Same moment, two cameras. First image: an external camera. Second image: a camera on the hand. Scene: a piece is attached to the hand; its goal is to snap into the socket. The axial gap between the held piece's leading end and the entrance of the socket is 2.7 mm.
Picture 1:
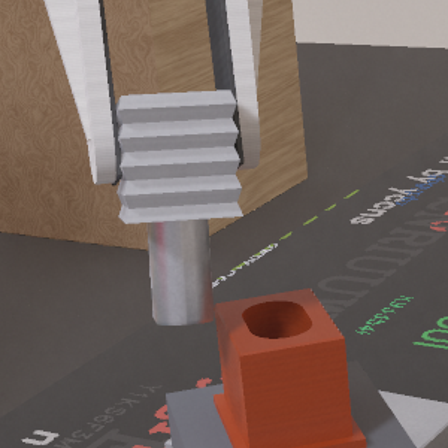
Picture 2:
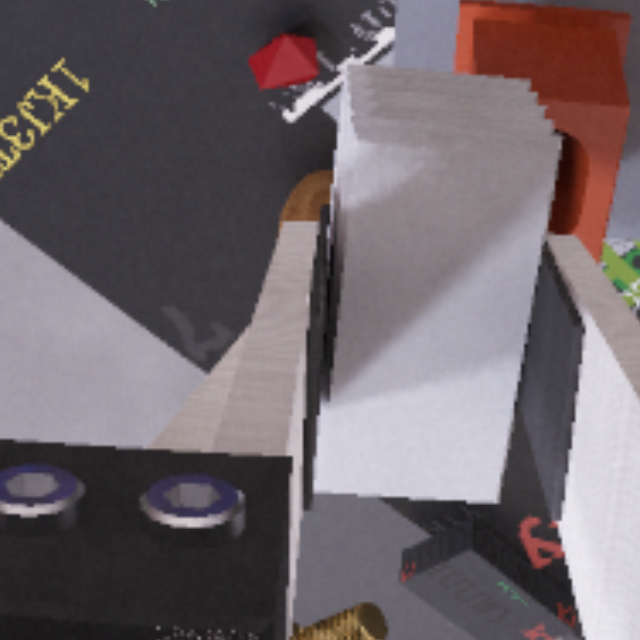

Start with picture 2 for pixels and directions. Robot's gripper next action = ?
Swing the piece's tail end 6° left and 15° to the far side, pivoting on its tip. Twist it 3° counterclockwise, as seen from its tail end. Move the piece 17.5 mm right and 2.1 mm to the far side. Then push it straight in.
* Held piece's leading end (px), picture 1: (183, 320)
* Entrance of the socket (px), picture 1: (276, 319)
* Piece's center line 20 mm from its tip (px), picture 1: (176, 214)
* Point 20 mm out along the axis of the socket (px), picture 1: (266, 220)
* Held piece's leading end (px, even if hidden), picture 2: (405, 188)
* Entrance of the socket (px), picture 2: (540, 189)
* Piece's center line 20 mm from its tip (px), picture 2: (416, 249)
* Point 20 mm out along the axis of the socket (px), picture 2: (546, 288)
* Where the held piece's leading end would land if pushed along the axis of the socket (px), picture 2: (406, 176)
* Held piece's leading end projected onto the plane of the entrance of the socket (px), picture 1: (185, 333)
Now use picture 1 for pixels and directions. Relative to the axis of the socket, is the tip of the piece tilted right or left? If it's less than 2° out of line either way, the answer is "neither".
Left
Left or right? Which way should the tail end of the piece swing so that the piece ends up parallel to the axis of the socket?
Left
